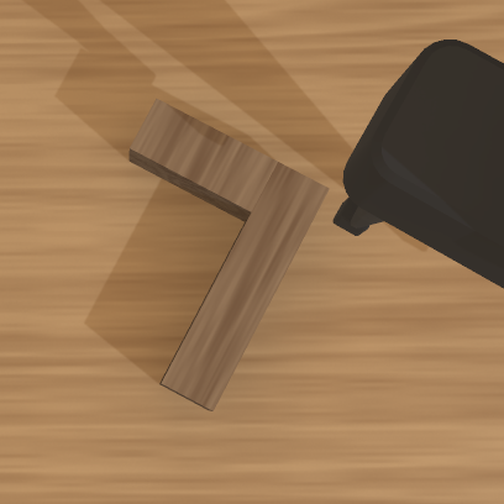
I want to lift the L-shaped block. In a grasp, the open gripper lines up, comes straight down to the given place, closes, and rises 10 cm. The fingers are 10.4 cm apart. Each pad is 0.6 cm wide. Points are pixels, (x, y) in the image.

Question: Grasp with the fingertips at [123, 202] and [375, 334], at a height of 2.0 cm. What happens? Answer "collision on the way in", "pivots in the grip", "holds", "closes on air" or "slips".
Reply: holds
